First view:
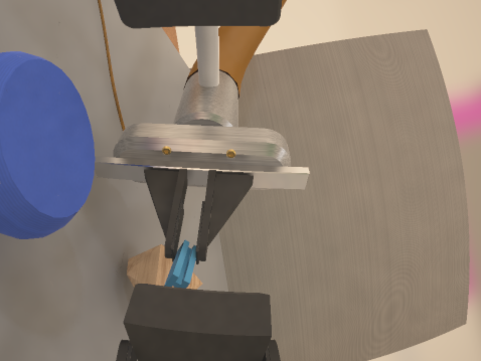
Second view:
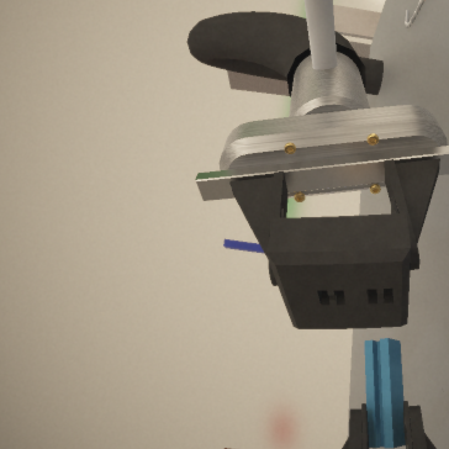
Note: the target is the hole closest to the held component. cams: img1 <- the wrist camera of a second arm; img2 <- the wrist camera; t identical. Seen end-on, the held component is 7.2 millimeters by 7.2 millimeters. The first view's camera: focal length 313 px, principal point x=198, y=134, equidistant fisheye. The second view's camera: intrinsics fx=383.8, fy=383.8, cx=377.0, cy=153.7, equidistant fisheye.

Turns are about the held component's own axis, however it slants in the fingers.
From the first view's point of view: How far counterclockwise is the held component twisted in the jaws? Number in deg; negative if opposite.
-29
